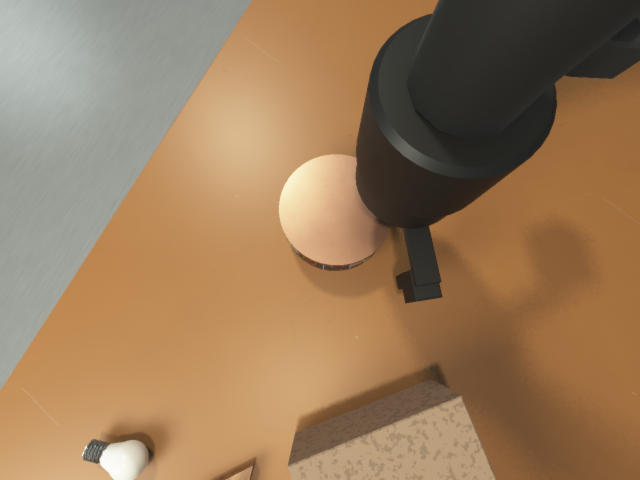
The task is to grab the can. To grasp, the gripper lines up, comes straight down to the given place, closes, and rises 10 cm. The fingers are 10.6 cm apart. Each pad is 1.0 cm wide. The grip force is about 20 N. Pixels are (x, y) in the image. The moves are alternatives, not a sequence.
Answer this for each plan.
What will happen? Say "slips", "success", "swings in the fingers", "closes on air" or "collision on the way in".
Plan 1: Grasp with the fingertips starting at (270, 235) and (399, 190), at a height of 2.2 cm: success
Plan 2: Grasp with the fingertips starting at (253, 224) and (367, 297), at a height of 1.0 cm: slips
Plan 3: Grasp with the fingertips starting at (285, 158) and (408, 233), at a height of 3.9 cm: closes on air
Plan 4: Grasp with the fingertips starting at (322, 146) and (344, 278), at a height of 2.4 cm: success
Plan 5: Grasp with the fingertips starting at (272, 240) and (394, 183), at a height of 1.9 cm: success
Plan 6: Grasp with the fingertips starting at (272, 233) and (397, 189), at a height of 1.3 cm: success
